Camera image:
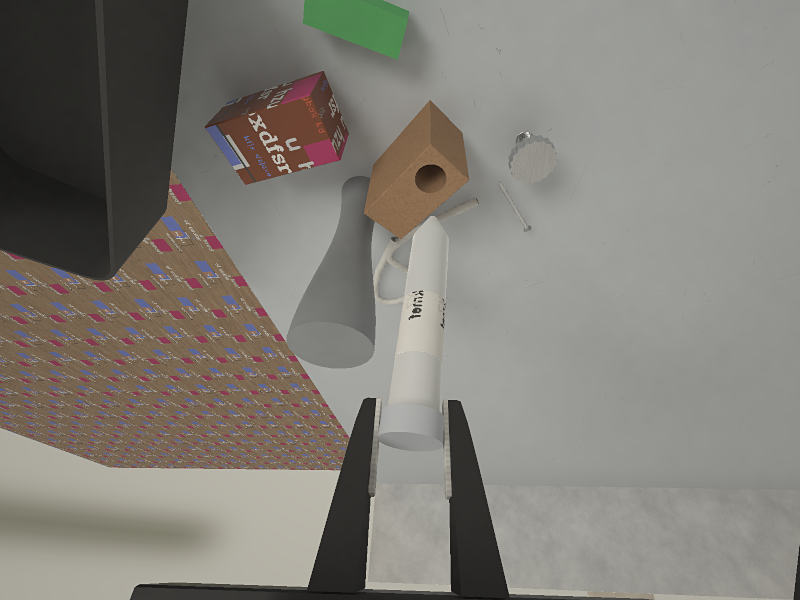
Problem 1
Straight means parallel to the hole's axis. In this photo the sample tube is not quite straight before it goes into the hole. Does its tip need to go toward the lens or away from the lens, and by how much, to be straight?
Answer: Away from the lens, 2°

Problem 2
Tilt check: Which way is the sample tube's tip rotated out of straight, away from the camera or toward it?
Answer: The tip is rotated 2° toward the camera.

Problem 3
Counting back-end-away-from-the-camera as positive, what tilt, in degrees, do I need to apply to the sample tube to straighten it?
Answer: -2 degrees

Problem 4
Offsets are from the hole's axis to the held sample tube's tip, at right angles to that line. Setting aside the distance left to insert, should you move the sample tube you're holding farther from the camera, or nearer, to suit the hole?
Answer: Farther

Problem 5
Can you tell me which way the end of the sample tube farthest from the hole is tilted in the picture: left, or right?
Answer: Left

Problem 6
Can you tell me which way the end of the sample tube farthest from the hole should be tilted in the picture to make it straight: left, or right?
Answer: Right
